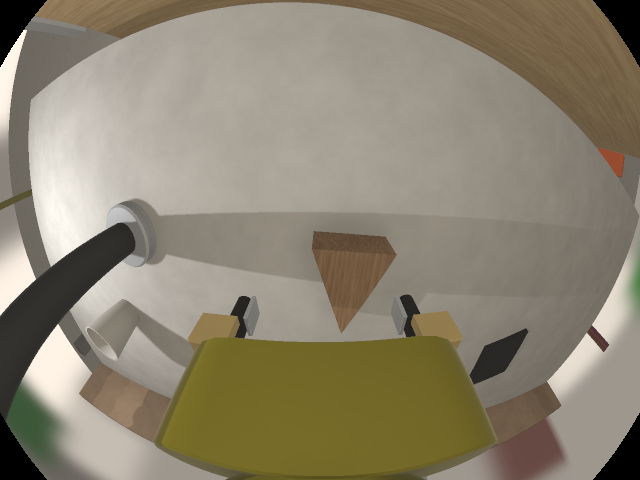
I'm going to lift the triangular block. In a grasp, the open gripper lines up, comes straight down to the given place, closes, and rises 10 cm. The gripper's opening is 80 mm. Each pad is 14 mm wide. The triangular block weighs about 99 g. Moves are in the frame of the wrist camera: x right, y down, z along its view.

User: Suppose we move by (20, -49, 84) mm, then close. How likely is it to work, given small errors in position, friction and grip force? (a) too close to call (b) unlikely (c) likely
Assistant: b
